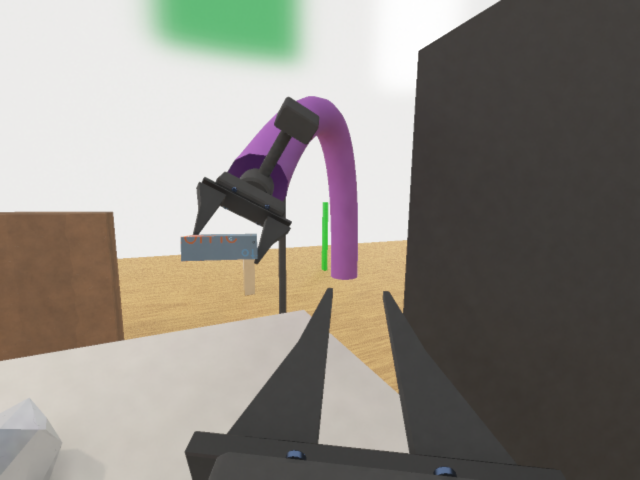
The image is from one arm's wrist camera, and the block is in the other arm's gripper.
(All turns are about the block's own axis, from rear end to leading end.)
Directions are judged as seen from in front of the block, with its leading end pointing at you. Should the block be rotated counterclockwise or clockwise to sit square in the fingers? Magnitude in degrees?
27° clockwise

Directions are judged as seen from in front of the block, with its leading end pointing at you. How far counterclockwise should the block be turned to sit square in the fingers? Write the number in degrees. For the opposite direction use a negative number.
-27
